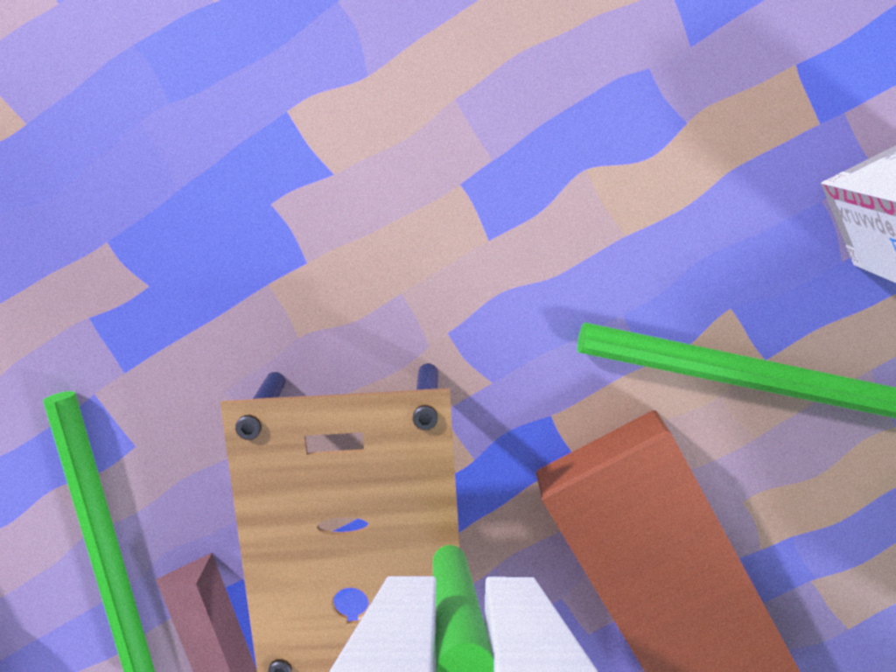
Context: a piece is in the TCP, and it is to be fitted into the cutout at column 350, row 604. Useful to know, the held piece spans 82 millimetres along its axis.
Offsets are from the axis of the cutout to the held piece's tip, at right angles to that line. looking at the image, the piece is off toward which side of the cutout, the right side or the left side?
the right side

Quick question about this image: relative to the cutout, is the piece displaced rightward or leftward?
It's displaced rightward.

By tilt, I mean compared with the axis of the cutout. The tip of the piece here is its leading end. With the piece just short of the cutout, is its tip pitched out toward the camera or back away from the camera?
Back away from the camera

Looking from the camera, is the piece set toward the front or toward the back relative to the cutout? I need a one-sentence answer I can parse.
It is set toward the front.

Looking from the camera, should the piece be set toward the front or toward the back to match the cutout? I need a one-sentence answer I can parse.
It should be set toward the back.

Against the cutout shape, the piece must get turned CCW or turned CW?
CCW

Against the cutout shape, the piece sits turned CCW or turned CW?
CW
